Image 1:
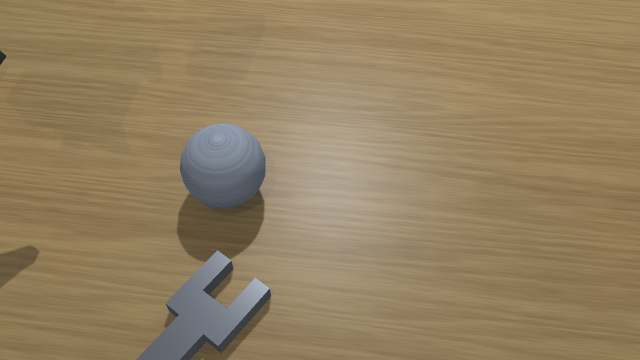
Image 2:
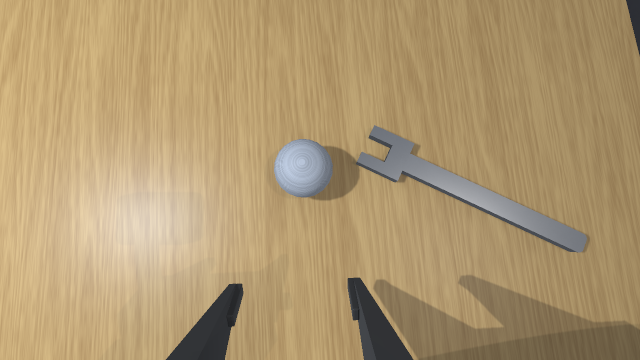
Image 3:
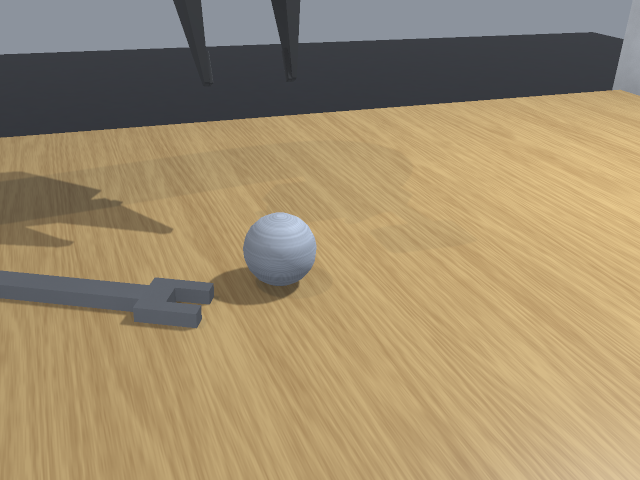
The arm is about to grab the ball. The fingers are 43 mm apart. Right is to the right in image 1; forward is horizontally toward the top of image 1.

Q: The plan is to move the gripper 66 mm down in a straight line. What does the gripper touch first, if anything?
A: Nothing
